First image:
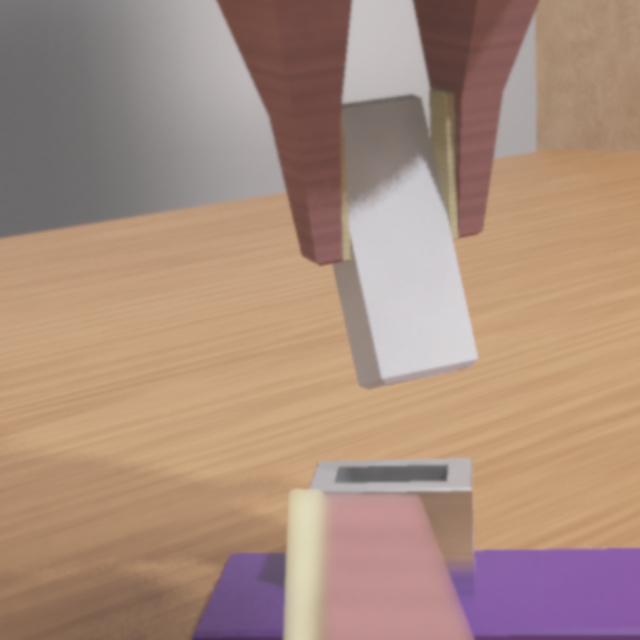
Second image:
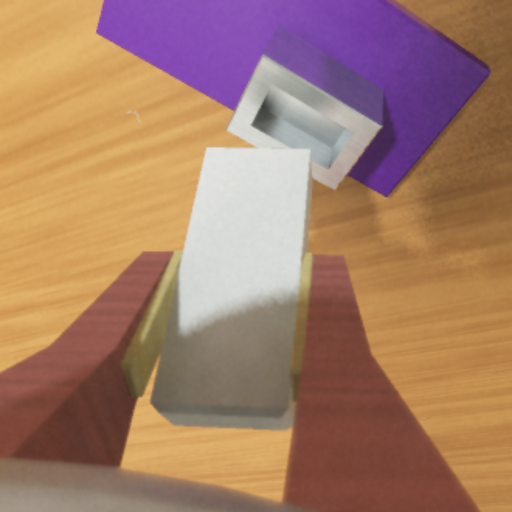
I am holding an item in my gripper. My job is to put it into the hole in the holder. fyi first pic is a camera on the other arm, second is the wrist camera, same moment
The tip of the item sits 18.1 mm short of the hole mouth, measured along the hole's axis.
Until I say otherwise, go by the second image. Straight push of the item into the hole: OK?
Not yet. Tilt the item's tail end 8° left and 16° closer to the camera, pivoting on its tip. Roll it 30° clockwise, as seen from its tail end. Move the item 5.9 mm right. Then push it straight in.
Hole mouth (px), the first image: (391, 473)
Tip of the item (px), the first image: (419, 378)
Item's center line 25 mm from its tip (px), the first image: (390, 247)
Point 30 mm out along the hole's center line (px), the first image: (386, 318)
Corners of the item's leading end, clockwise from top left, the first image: (367, 389), (386, 384), (471, 366), (450, 372)
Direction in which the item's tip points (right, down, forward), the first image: [0.22, 0.98, 0.03]
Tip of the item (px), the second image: (262, 162)
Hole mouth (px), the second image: (301, 129)
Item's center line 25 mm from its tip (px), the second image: (246, 268)
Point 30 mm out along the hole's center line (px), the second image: (280, 203)
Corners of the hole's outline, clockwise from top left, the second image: (272, 84), (353, 133), (328, 169), (250, 125)
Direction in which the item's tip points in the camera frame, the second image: [0.05, -0.86, 0.51]
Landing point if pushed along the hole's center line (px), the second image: (277, 121)
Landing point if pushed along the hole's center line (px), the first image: (422, 471)
